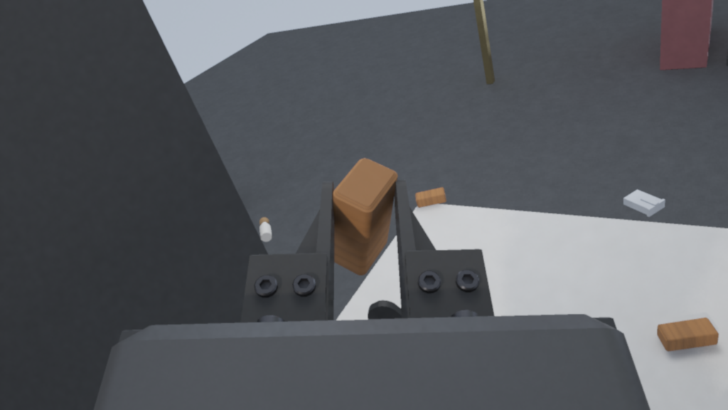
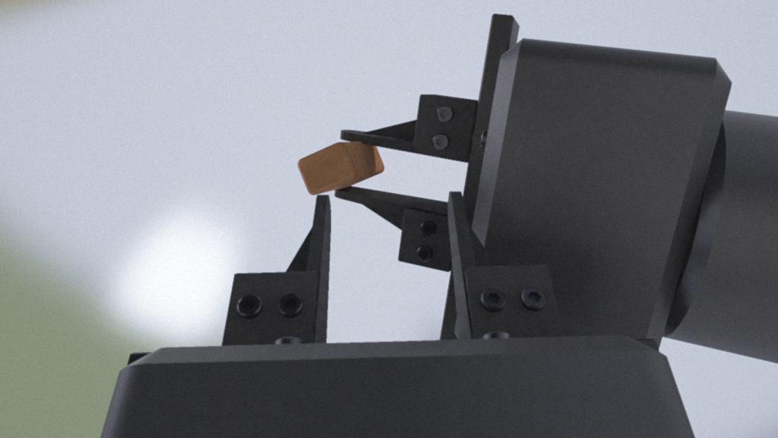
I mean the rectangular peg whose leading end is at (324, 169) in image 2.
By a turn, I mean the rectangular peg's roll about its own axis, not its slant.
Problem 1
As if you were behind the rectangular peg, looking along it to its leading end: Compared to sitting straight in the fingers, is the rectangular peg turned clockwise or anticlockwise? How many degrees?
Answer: Clockwise, 31°

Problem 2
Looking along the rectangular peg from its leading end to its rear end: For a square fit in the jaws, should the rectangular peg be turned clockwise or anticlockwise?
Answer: Clockwise
